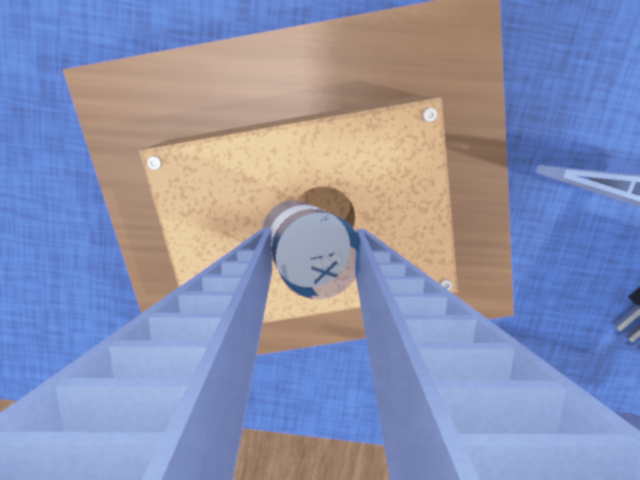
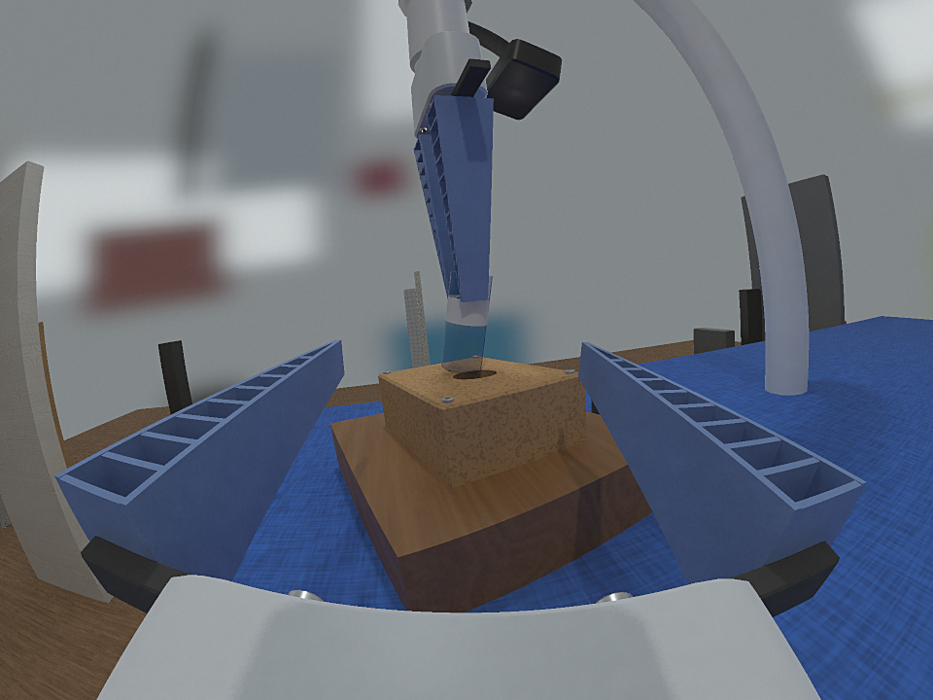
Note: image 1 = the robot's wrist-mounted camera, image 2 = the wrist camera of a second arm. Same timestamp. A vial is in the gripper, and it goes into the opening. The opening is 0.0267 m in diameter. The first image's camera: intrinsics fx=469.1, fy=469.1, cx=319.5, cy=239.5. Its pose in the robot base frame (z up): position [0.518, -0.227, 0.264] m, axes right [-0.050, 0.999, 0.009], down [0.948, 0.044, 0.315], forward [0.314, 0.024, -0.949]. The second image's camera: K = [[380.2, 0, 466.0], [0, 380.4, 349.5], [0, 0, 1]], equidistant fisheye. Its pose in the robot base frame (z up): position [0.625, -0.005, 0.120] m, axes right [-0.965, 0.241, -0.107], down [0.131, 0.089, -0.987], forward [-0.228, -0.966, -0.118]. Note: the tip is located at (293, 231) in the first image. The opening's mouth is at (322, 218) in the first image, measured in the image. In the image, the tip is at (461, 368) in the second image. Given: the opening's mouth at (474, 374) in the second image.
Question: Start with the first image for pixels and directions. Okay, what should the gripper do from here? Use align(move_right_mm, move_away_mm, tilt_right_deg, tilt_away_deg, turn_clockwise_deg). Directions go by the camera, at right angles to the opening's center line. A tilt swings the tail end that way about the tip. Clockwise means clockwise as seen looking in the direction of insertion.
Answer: align(11.9, -5.3, -10, 11, 0)
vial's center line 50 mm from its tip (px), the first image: (314, 251)
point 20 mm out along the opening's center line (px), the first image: (323, 232)
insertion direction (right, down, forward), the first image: [-0.01, -0.31, 0.95]
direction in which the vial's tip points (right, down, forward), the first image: [-0.19, -0.14, 0.97]
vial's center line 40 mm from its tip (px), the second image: (468, 304)
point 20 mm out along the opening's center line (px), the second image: (471, 341)
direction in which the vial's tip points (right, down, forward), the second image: [-0.11, 0.97, 0.24]
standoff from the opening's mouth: 2.9 mm
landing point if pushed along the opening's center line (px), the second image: (461, 372)
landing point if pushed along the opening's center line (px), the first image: (293, 228)
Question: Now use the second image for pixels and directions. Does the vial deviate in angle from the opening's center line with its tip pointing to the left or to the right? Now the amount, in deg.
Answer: left, 12.3°
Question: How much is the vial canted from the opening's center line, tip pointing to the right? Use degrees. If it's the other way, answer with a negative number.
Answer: -12.3
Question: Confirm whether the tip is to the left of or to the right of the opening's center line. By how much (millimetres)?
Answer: left, 7.8 mm
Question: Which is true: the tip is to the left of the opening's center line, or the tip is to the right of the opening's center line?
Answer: left
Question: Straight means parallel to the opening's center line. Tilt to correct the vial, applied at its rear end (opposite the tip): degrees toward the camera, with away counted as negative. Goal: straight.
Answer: -7.3°
